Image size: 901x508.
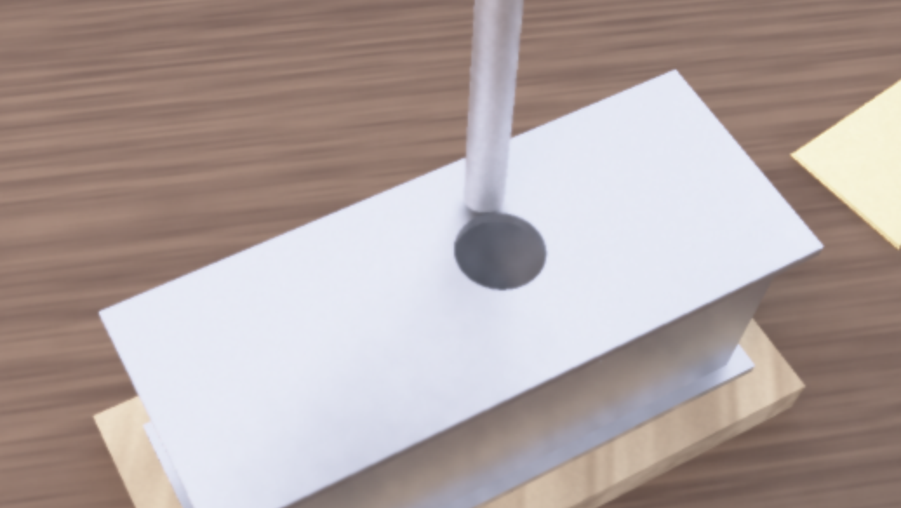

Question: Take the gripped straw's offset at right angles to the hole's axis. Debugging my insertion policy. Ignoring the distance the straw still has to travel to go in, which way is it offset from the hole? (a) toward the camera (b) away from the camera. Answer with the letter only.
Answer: b
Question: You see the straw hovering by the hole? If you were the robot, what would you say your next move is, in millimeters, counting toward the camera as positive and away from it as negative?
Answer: +7 mm
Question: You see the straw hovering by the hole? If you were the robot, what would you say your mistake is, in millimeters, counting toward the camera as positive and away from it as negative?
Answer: -7 mm
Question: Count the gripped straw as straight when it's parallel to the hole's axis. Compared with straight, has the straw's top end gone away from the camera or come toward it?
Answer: Away
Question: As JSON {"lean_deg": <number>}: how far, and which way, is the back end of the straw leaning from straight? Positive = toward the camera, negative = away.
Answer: {"lean_deg": -8.0}
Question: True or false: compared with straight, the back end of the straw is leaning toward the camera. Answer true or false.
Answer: false
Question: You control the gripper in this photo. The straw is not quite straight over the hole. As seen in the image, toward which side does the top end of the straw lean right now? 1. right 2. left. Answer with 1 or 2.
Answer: 2
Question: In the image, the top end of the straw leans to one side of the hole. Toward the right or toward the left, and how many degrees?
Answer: Toward the left, 2.3°
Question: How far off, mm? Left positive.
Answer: 3 mm
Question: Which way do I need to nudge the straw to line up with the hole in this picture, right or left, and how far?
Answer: Right, 3 mm
